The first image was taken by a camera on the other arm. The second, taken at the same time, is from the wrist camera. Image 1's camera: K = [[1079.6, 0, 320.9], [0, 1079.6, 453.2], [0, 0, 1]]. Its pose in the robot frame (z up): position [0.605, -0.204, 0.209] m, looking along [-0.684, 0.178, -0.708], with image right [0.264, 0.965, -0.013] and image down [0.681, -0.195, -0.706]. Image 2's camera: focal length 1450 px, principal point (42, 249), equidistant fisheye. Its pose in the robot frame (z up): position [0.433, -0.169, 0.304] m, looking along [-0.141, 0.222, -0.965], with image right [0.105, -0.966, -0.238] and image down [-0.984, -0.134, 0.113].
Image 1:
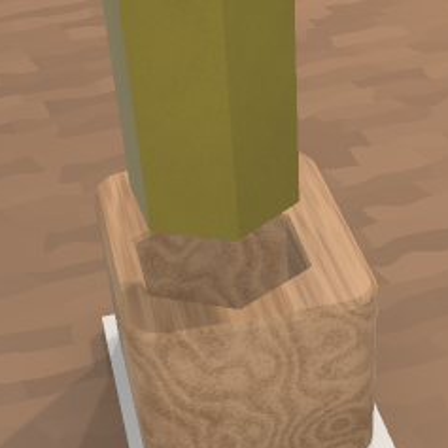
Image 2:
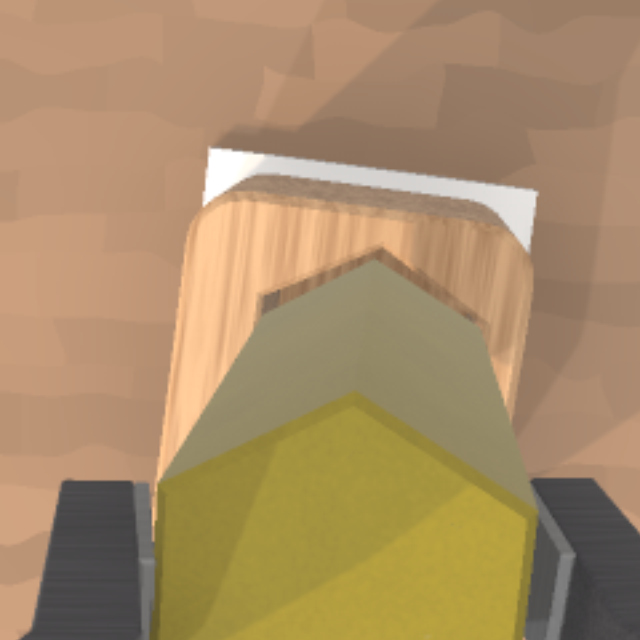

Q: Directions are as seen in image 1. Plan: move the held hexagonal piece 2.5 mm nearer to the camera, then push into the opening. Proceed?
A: No. That move goes the wrong way. Turn the held hexagonal piece 5° clockwise, as seen from its back end. Shift the held hexagonal piece 2.5 mm further from the camera. Then guide it straight in.
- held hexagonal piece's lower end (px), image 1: (214, 197)
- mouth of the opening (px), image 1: (219, 253)
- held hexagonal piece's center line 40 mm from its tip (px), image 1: (199, 29)
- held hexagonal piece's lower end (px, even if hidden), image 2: (367, 382)
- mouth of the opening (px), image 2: (364, 375)
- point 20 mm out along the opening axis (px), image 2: (362, 399)
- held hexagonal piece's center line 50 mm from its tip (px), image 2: (358, 458)
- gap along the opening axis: 17.1 mm
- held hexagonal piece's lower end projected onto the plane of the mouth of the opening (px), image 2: (369, 362)
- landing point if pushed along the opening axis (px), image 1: (219, 258)
